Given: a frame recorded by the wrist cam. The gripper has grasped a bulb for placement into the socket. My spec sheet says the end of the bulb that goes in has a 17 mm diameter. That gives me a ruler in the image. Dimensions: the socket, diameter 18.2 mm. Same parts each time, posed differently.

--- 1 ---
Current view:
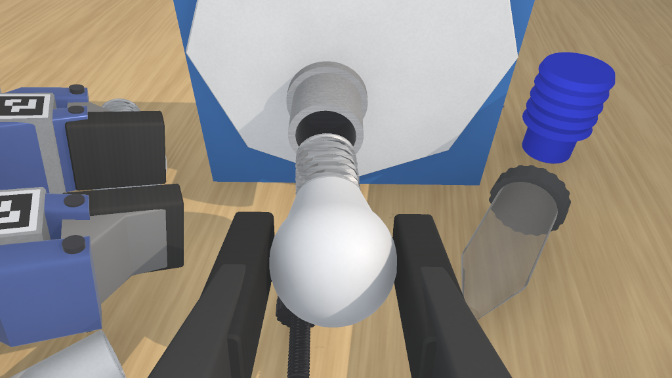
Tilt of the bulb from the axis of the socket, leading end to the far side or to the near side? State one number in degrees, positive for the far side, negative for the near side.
-5
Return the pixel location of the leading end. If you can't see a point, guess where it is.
(325, 154)
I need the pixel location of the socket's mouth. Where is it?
(325, 136)
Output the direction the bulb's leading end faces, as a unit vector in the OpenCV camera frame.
[-0.06, -0.73, 0.68]

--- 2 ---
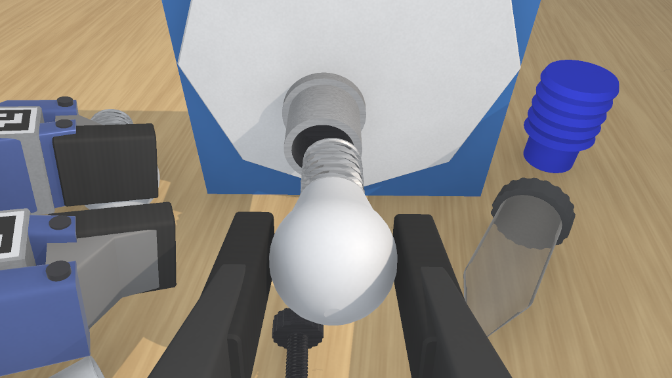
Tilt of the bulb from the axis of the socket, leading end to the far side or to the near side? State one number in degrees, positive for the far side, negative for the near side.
0
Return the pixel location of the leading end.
(332, 160)
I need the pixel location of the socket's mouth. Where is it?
(323, 151)
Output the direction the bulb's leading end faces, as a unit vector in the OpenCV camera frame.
[-0.01, -0.67, 0.74]

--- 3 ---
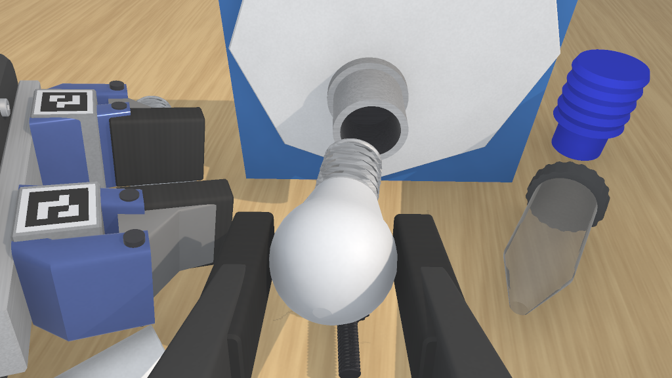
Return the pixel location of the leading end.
(353, 161)
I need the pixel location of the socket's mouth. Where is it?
(370, 132)
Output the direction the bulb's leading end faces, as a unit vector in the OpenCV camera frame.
[0.15, -0.67, 0.73]

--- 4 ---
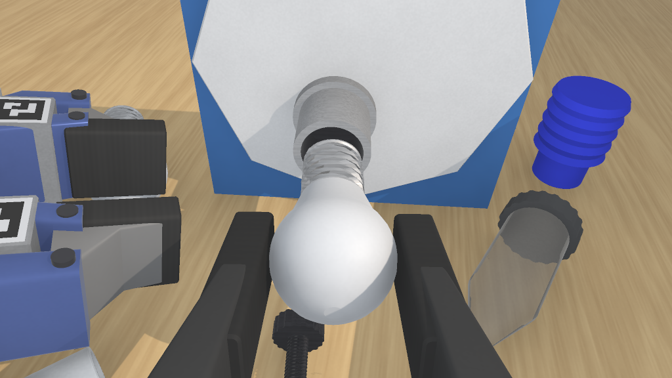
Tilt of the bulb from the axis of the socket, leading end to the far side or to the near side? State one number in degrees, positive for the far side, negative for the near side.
0
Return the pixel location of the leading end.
(332, 161)
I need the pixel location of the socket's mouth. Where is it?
(332, 153)
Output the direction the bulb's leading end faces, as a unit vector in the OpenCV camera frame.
[-0.01, -0.66, 0.75]

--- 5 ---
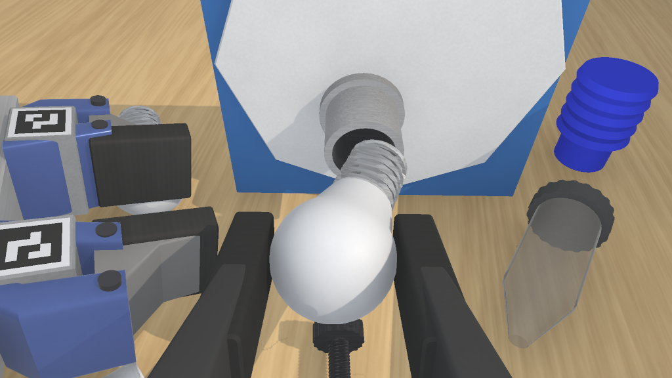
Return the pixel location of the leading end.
(378, 162)
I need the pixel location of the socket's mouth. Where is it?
(364, 154)
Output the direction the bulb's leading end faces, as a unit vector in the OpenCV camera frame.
[0.36, -0.65, 0.67]
